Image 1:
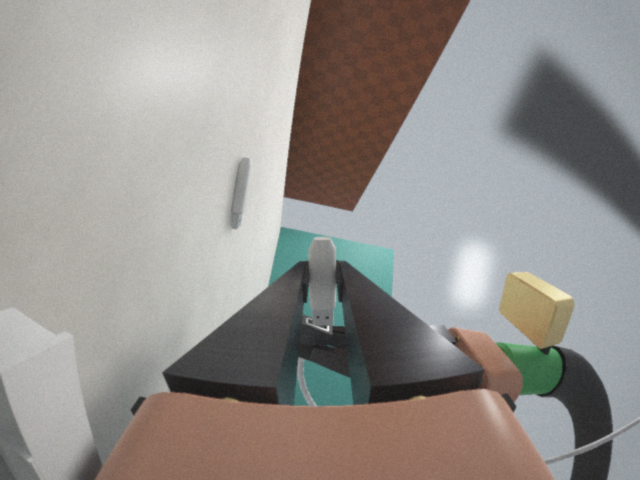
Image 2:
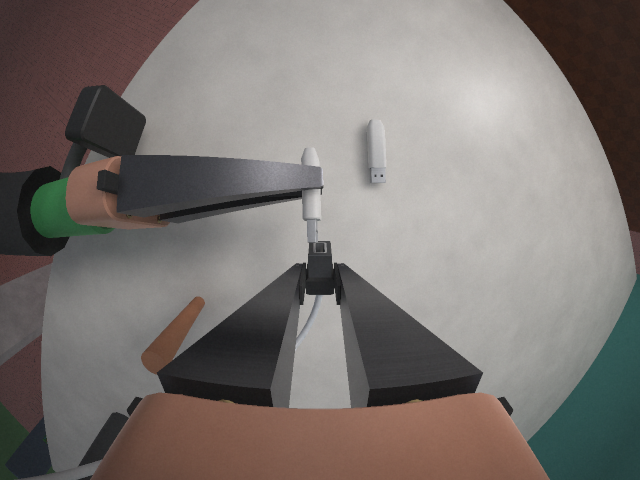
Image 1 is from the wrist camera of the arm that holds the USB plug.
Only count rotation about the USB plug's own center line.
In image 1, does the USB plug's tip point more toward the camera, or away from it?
Away
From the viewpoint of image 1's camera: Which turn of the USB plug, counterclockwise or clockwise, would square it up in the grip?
Counterclockwise
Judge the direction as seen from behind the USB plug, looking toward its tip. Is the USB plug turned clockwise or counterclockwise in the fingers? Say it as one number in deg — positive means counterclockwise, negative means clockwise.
-6
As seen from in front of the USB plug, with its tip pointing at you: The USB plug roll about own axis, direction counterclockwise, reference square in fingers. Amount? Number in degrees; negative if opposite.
6
